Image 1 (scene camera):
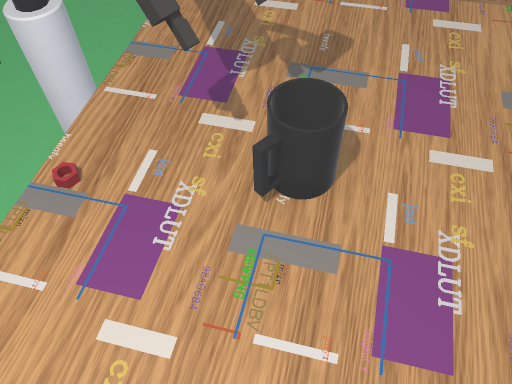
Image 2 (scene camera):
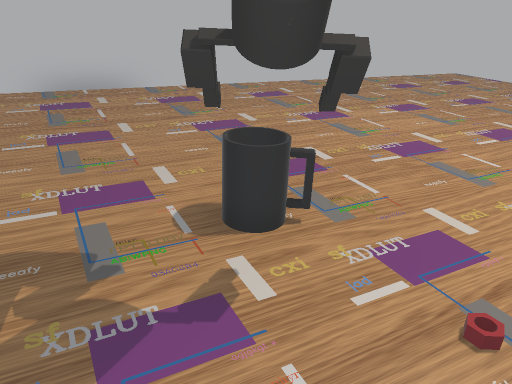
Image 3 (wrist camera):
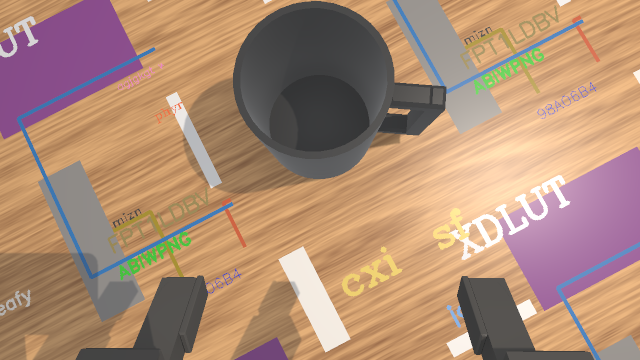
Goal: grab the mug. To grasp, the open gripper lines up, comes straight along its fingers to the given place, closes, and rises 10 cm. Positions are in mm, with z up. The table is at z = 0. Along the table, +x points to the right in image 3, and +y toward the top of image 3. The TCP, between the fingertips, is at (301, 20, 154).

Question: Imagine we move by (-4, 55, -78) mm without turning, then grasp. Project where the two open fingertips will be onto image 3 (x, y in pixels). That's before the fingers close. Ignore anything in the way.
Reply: (243, 156) and (404, 155)

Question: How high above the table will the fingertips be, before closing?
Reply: 76 mm

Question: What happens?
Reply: It slips out as the fingers close.
